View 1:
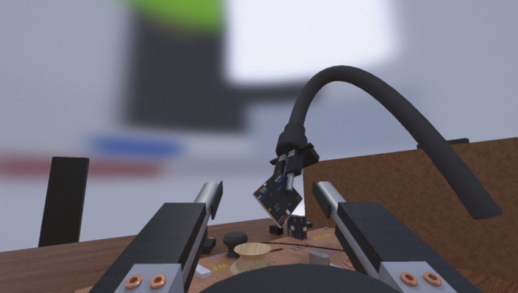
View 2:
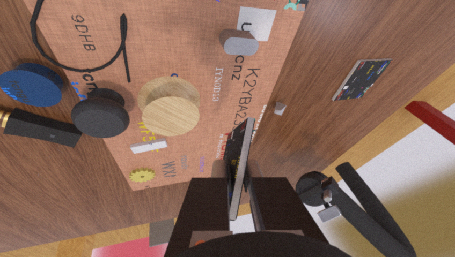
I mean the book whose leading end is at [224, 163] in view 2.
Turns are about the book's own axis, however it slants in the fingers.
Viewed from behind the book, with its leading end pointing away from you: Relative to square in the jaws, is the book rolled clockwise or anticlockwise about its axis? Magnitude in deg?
clockwise, 12°
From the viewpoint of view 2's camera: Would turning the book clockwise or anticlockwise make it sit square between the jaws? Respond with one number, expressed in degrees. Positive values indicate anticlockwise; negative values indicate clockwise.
12
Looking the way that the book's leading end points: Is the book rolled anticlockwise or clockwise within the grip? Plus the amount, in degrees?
clockwise, 12°
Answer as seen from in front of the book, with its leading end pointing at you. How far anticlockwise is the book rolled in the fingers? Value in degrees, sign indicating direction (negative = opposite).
12
